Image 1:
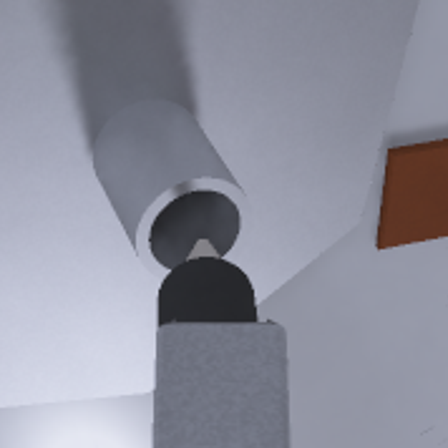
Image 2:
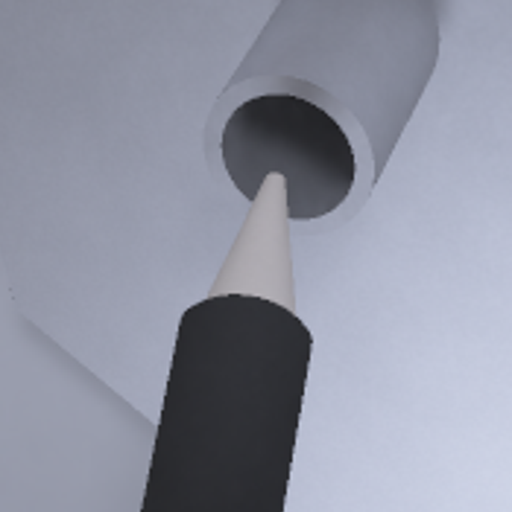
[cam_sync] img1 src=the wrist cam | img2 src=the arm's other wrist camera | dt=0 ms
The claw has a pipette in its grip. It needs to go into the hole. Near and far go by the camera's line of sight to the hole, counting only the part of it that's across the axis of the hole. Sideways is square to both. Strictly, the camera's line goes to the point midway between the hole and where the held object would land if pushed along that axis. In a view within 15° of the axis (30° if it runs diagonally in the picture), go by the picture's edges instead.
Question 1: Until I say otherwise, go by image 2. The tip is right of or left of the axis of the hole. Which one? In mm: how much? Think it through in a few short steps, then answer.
Tip at (275, 179), hole at (287, 159)
Gap along the axis ≈ 3.8 mm
Pushed straight in, it lands at (286, 159)
Its miss has a component of 0.2 px left
Scale that way ≈ 9.22 px/mm
Offset = 0.2 / 9.22 = 0.0 mm
Final answer: 0.0 mm

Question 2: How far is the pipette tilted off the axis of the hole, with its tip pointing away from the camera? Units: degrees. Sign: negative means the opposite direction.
-13

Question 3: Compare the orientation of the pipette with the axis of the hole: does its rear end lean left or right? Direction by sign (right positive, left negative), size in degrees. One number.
16

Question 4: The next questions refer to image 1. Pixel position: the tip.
(203, 244)

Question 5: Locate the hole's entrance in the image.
(195, 232)

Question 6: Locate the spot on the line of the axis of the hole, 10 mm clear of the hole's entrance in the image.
(216, 267)

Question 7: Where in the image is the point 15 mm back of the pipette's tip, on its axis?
(205, 287)

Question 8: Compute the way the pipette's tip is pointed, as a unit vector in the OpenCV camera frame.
[-0.04, -0.53, 0.85]

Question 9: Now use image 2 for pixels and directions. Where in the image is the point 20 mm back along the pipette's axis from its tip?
(244, 340)

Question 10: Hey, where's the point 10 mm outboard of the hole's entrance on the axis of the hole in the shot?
(256, 212)

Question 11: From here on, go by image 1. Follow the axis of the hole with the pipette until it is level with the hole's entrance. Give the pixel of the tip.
(195, 231)
